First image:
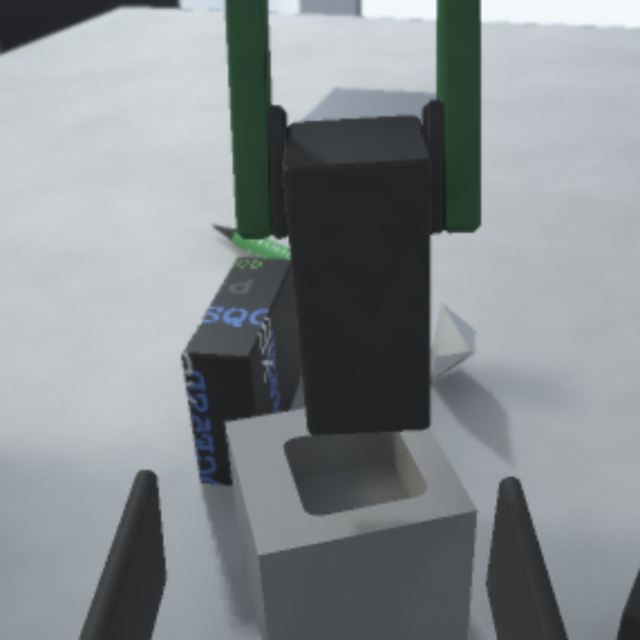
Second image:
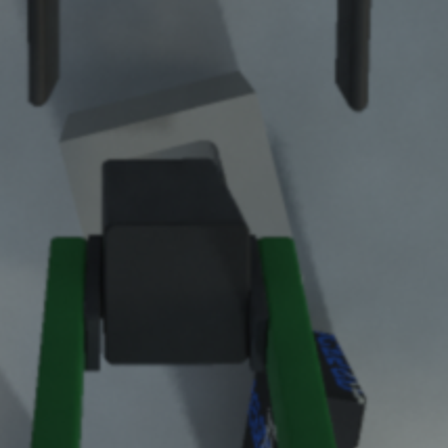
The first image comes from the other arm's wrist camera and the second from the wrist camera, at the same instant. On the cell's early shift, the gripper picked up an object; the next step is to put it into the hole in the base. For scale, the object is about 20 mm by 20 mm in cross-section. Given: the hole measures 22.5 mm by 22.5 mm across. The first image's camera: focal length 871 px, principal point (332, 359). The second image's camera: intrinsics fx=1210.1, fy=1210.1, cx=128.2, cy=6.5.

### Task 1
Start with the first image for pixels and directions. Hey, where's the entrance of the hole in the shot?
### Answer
(352, 465)

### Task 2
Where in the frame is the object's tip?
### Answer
(367, 398)

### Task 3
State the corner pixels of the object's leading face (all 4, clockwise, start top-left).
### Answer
(312, 370), (418, 365), (428, 430), (310, 435)

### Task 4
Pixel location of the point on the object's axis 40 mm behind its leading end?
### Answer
(356, 174)

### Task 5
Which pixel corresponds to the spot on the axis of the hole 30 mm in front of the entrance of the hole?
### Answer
(349, 325)

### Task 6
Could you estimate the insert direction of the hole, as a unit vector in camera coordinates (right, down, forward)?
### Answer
[0.03, 0.84, 0.54]

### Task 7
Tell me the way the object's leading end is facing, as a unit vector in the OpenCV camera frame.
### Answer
[0.06, 0.84, 0.54]

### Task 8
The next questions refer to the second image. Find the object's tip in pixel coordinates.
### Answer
(159, 215)

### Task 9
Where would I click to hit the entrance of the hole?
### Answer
(171, 208)

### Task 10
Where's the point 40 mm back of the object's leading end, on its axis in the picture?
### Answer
(174, 283)

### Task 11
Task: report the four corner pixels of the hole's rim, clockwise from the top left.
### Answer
(98, 166), (215, 136), (244, 251), (128, 280)

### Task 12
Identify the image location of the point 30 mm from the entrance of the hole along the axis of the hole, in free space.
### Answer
(177, 251)

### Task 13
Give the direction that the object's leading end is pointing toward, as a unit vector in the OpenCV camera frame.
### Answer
[-0.03, -0.07, 1.00]

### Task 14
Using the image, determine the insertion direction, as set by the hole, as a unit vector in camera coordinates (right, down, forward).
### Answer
[0.00, -0.07, 1.00]

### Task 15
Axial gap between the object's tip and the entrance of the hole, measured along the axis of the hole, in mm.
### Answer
17.2 mm

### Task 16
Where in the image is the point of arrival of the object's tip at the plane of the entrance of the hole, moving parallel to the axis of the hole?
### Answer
(156, 193)

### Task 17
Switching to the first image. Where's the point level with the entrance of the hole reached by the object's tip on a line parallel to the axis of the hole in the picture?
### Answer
(368, 476)

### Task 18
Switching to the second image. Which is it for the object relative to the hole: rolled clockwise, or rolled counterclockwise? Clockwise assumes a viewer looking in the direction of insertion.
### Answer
clockwise

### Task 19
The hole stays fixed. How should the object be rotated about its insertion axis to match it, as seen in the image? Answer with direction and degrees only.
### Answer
counterclockwise 14 degrees

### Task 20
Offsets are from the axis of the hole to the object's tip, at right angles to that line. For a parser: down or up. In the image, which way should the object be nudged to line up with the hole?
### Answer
down

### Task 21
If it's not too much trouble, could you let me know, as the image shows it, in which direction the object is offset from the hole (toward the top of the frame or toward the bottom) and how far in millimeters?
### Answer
Toward the top of the frame, 3.0 mm

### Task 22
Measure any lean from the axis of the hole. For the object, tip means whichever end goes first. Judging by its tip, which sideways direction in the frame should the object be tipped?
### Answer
Right

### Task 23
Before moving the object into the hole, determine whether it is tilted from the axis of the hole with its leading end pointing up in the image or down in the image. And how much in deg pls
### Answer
0°
